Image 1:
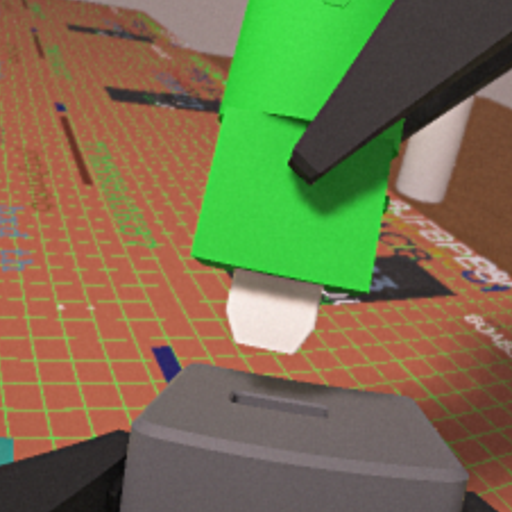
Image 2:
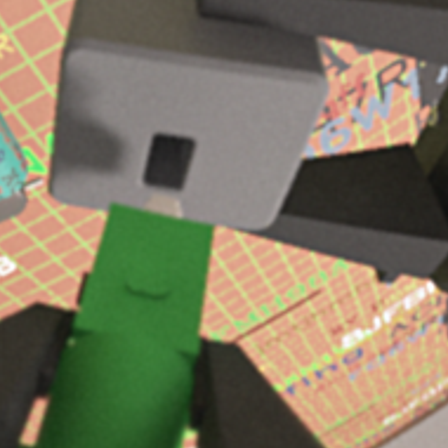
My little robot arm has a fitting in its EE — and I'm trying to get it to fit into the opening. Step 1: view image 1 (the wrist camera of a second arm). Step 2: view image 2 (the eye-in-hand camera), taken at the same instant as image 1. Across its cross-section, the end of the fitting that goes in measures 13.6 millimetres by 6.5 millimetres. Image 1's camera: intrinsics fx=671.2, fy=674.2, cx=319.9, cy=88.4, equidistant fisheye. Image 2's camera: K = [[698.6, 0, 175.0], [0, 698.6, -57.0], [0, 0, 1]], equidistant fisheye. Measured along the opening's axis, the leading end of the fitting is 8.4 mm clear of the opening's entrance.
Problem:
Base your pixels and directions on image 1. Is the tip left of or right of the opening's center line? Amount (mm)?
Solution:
Left, 4 mm
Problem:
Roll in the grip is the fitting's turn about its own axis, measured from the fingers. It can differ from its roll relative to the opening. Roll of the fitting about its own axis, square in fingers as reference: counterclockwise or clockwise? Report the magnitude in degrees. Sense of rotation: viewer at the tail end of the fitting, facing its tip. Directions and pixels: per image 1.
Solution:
Clockwise, 1°
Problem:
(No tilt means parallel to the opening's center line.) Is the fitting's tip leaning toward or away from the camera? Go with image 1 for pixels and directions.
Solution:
It's leaning toward the camera.
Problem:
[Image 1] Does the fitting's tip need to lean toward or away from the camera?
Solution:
It needs to lean away from the camera.
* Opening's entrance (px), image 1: x=280, y=404
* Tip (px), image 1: x=264, y=347
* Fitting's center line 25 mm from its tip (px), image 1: x=296, y=191
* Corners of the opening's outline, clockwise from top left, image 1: x=234, y=390, x=327, y=405, x=329, y=418, x=230, y=401
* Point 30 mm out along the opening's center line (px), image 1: x=312, y=213
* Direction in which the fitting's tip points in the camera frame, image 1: [-0.19, 0.92, -0.34]
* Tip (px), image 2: x=161, y=212
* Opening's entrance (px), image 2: x=166, y=164
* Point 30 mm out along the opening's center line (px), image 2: x=160, y=307
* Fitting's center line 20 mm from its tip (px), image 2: x=141, y=305
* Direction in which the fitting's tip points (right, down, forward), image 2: [0.14, -0.45, 0.88]
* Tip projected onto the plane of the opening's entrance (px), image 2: x=163, y=177
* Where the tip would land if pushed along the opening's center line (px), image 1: x=255, y=399
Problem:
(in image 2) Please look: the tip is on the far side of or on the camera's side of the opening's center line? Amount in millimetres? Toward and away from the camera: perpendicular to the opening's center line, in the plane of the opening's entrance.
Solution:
Far side, 4 mm
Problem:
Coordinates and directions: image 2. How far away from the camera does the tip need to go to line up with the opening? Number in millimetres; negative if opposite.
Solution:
-4
